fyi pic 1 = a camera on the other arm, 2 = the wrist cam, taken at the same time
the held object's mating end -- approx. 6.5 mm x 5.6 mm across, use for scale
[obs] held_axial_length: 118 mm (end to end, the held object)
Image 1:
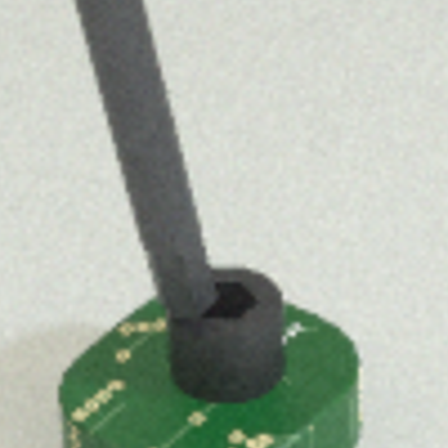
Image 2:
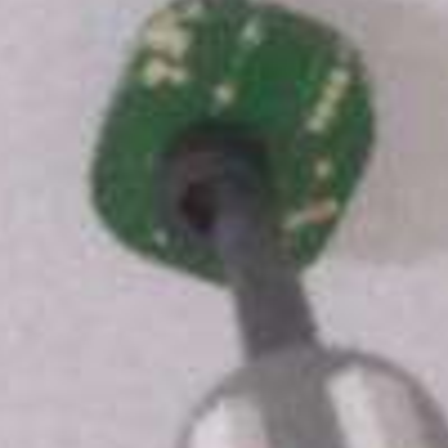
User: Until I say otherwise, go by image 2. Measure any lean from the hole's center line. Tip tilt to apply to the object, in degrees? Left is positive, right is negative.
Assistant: -5°
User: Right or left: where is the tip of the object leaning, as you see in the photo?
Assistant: left
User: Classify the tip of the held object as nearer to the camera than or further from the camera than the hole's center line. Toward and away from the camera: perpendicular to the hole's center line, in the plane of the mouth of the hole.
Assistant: Nearer
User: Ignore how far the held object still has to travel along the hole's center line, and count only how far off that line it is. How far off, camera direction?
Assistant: 2.3 mm too close to the camera.
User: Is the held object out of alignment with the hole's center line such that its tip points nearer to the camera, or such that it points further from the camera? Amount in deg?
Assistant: Further, 10 deg
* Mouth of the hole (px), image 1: (224, 300)
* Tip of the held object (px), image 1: (188, 300)
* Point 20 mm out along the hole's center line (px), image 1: (215, 141)
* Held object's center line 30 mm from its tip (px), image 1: (131, 85)
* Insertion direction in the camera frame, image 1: [0.07, 0.87, 0.49]
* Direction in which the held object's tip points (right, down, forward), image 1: [0.21, 0.78, 0.59]
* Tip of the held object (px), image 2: (243, 193)
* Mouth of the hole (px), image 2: (211, 206)
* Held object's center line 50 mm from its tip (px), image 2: (286, 366)
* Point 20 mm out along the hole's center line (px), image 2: (201, 298)
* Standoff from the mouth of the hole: 1.0 mm
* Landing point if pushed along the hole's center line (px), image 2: (243, 188)
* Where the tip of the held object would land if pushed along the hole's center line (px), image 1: (188, 308)
